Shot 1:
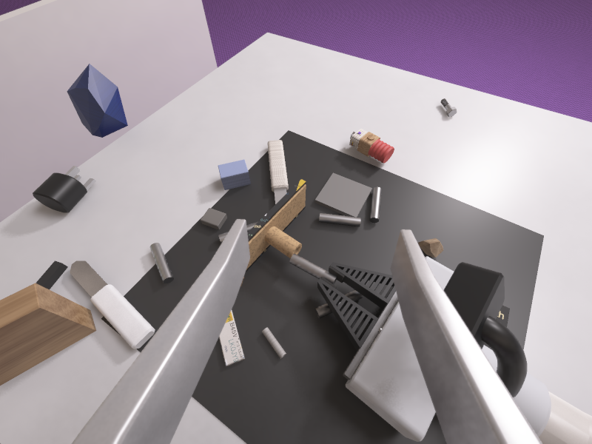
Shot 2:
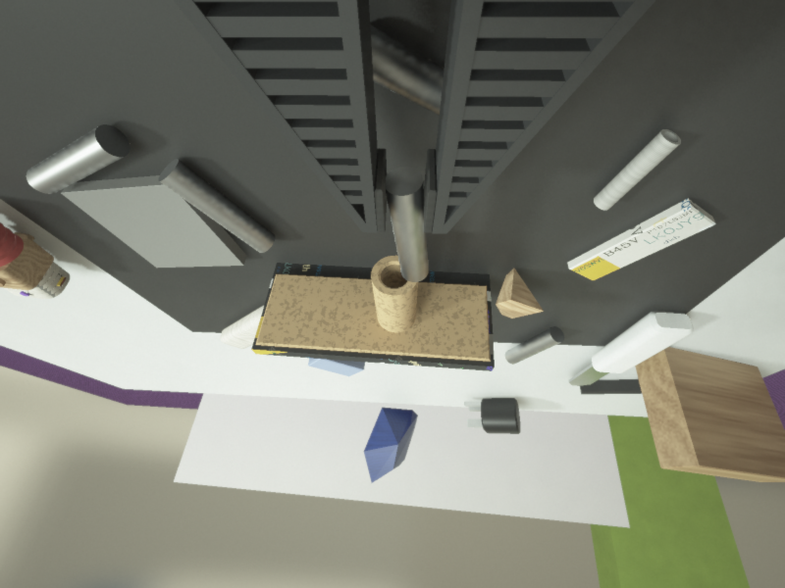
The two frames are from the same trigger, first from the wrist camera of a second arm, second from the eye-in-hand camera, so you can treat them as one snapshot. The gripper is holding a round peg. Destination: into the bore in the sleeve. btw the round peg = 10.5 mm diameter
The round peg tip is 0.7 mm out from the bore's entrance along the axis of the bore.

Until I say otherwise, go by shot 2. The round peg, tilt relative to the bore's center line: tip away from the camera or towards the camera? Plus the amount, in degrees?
away, 2°

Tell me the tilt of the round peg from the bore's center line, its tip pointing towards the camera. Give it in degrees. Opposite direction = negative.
-2
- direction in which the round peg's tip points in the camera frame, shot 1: [-0.84, -0.41, 0.34]

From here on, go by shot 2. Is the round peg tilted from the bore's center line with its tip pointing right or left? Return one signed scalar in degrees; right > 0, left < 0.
5

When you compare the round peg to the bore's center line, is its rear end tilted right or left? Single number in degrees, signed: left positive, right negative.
5
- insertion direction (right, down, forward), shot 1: [-0.80, -0.50, 0.34]
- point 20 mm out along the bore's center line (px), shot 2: x=393, y=242
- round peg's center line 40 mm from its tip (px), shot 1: x=328, y=278
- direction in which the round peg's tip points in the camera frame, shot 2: [0.12, 0.46, 0.88]
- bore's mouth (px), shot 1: x=296, y=251
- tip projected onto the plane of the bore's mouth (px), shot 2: x=414, y=271
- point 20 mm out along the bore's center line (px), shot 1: x=313, y=262
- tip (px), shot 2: x=414, y=270

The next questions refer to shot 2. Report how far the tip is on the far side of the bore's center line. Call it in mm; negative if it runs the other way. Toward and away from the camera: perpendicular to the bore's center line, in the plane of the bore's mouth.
2
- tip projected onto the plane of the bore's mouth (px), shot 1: x=291, y=258
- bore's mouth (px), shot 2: x=394, y=274
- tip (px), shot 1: x=292, y=258
